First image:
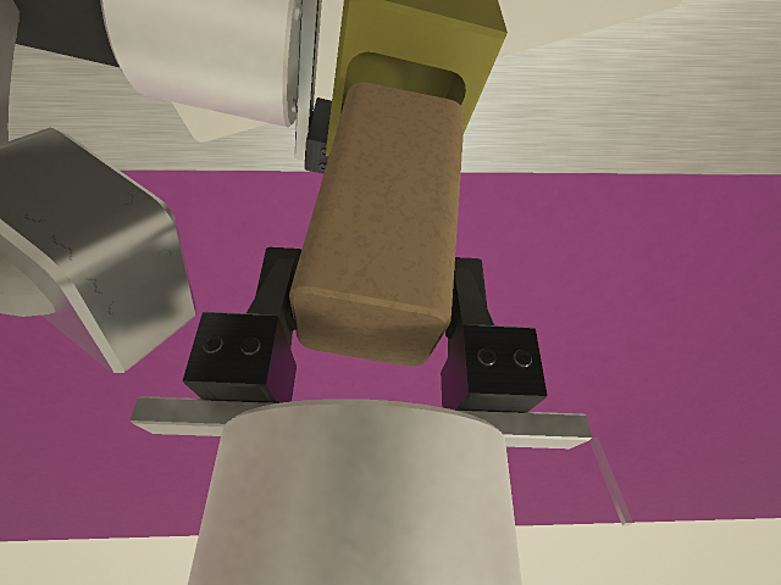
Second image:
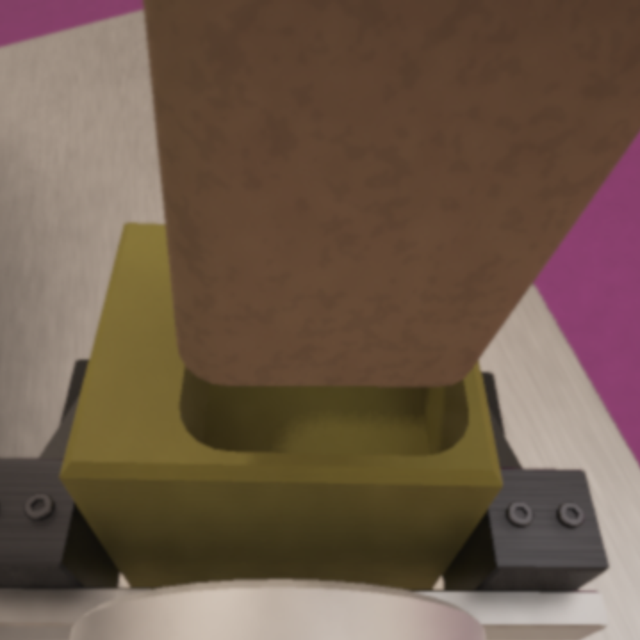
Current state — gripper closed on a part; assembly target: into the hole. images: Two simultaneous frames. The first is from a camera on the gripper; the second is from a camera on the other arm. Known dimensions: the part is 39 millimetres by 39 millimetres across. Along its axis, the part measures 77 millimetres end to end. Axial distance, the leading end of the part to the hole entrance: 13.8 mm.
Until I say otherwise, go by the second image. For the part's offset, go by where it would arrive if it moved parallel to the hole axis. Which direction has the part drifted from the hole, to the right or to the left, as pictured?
It has drifted to the left.

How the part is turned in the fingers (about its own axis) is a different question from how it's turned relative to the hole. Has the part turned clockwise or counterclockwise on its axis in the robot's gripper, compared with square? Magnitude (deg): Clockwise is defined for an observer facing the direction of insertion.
3.8° clockwise

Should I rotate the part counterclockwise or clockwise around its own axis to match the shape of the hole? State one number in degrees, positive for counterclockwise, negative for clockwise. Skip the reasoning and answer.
-5.2

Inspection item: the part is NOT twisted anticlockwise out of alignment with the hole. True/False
False

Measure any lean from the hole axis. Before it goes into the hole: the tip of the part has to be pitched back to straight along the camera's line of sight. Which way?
Toward the lens

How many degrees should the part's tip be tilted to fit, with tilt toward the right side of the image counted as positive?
5.8°

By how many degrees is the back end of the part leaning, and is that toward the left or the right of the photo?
5.8°, toward the right.

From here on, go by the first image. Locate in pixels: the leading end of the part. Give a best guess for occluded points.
(400, 138)

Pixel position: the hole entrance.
(398, 117)

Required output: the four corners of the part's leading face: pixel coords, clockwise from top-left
(351, 80), (464, 103), (438, 183), (347, 166)

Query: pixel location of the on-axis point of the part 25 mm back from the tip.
(390, 190)

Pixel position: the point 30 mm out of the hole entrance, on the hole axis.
(398, 171)

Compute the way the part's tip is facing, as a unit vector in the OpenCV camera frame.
[0.13, -0.86, 0.49]

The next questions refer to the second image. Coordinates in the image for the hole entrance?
(325, 338)

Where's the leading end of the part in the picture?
(322, 270)

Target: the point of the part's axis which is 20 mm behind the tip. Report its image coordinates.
(350, 148)

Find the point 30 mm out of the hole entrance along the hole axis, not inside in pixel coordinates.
(342, 169)

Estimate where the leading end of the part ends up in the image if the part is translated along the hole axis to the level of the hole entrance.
(316, 335)

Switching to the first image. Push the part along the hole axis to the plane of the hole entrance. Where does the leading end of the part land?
(400, 114)

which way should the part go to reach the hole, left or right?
left

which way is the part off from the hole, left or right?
right
